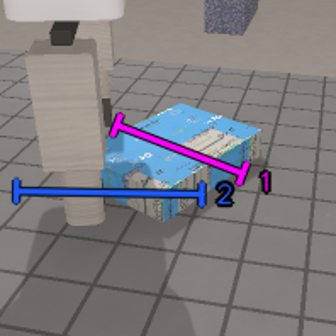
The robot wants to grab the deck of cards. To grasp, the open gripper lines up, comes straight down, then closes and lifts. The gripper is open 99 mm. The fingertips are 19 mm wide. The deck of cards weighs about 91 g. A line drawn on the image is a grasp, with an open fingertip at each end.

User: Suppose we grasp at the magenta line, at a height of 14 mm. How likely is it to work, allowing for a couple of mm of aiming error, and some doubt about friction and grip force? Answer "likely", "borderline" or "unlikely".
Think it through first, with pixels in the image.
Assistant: Open fingertips: (116, 125) and (242, 173)
Way in: clear.
The fingers overlap it by 5 mm from their tips.
Width at the pads: 65 mm
Once gripped, the pads press on it head-on.
Weight: about 91 g
Center of mass: (173, 155), 2 mm horizontally from the middle of where it's gripped
The pads can hold that.
Answer: likely
